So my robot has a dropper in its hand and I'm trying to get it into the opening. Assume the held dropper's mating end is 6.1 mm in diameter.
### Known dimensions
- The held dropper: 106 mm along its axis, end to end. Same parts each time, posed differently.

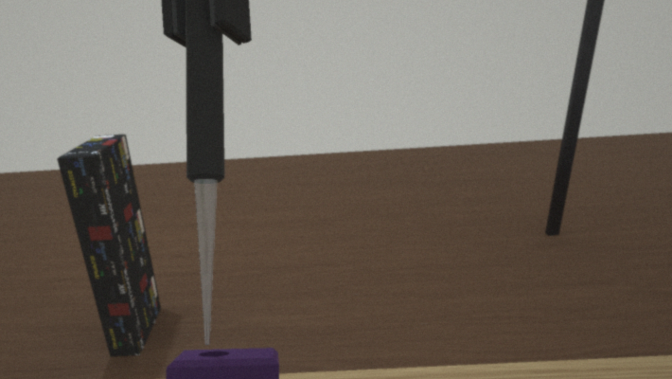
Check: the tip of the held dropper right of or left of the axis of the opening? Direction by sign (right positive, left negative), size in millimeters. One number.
-1.8
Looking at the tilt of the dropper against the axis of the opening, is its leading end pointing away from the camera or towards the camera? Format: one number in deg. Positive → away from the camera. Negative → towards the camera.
0.1
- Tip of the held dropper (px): [207, 344]
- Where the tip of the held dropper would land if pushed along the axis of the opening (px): [207, 354]
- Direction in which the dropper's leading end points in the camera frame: [0.03, 0.99, -0.10]

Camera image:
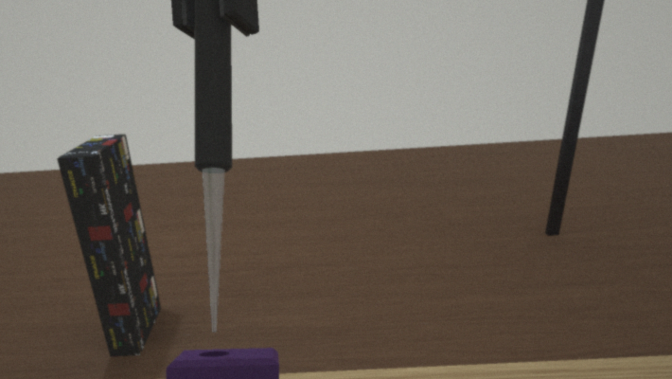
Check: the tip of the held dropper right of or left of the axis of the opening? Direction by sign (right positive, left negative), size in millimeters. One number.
0.0
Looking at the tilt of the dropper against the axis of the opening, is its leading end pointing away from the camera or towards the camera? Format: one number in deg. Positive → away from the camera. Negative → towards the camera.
0.0
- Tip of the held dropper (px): [214, 331]
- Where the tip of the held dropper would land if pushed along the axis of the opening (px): [214, 353]
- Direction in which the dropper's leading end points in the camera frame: [0.02, 0.99, -0.10]

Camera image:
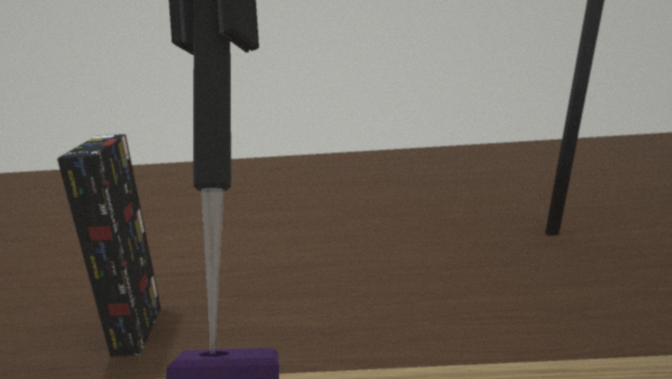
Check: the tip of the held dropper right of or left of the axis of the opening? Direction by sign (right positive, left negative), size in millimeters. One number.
-0.4
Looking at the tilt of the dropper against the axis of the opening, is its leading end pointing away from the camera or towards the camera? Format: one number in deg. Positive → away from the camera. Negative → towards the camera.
0.4
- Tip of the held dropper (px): [212, 353]
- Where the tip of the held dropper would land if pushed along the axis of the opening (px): [212, 354]
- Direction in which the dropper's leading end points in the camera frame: [0.02, 1.00, -0.10]

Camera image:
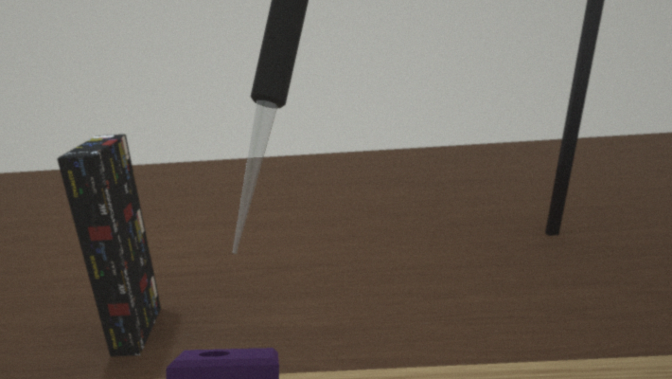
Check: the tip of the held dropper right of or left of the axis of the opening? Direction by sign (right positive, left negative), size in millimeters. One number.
5.6
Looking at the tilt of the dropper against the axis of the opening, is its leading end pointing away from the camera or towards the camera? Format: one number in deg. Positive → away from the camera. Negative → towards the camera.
8.0
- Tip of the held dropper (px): [234, 253]
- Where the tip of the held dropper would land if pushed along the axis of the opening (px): [235, 348]
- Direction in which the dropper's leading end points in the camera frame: [-0.22, 0.98, 0.00]

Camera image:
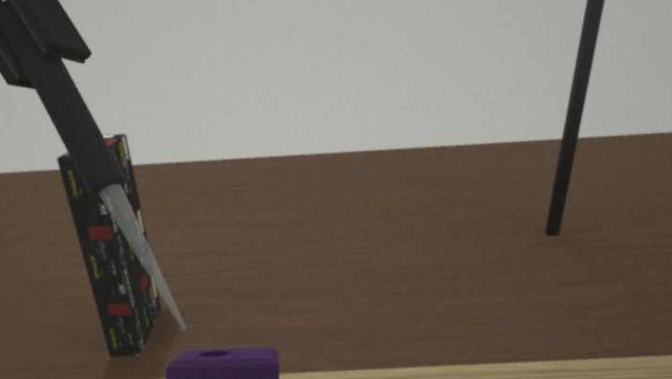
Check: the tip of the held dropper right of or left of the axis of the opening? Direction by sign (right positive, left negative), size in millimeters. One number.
-7.7
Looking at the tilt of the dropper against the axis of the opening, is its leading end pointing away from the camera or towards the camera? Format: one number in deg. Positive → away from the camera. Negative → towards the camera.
-8.5
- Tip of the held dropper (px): [184, 329]
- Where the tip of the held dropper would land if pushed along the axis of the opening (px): [184, 355]
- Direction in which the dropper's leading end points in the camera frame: [0.50, 0.86, -0.13]

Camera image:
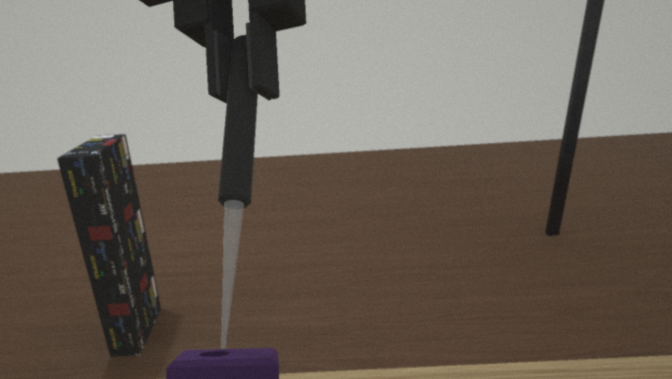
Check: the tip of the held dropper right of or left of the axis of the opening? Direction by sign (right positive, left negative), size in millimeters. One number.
2.4
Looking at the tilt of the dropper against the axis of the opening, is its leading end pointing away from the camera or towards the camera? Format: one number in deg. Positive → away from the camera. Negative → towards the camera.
-14.8
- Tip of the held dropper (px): [223, 349]
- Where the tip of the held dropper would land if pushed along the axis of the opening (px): [223, 350]
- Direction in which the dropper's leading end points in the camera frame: [-0.03, 0.93, -0.36]

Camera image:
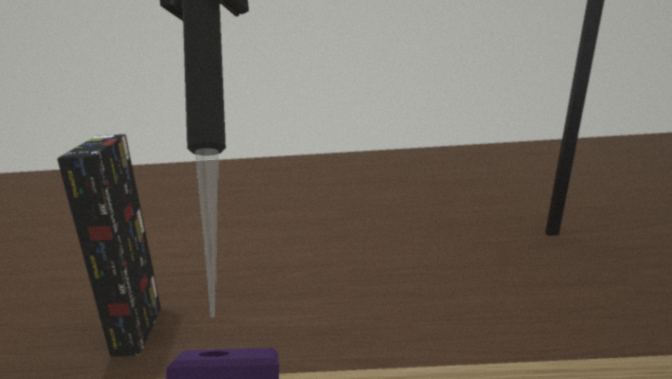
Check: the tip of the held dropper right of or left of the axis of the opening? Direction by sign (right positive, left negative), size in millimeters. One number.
-0.3
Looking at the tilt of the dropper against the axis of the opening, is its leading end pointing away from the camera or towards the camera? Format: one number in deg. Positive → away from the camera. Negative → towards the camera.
-1.2
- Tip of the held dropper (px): [212, 317]
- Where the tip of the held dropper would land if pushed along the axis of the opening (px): [213, 357]
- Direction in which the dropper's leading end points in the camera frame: [0.06, 0.99, -0.12]

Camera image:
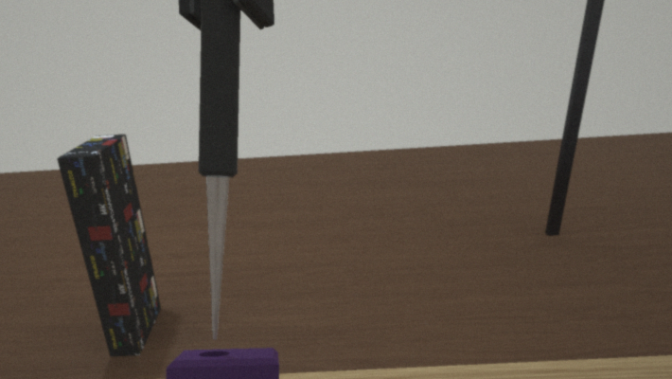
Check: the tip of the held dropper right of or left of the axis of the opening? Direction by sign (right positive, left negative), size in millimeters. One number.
0.2
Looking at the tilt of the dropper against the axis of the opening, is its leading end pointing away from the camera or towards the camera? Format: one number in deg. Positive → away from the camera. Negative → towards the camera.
7.7
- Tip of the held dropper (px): [214, 338]
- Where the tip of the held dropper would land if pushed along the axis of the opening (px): [214, 352]
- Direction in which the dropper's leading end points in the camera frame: [-0.02, 1.00, 0.03]
